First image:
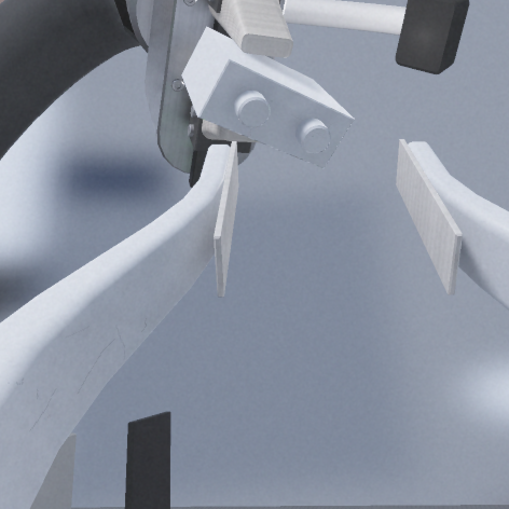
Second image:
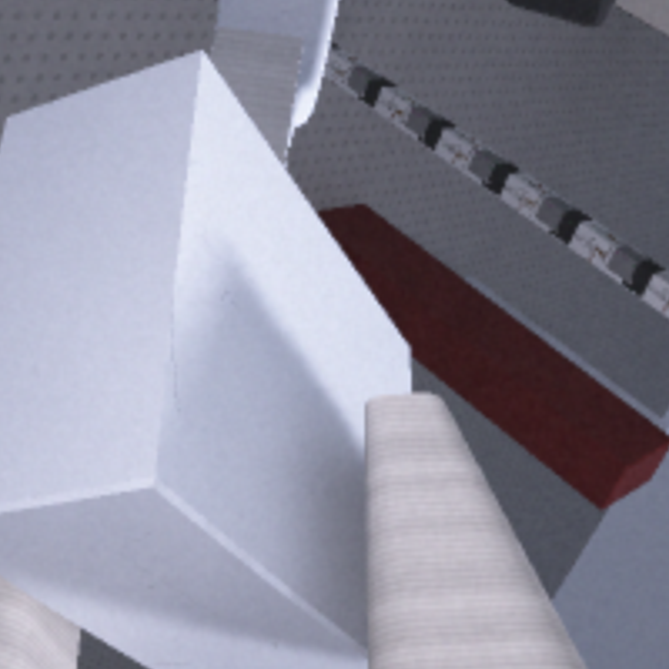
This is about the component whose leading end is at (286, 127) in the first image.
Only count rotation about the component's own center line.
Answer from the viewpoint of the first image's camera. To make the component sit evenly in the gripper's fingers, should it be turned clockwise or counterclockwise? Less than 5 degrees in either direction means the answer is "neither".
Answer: counterclockwise

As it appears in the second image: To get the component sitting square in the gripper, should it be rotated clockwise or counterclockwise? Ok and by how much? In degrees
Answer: 19 degrees clockwise
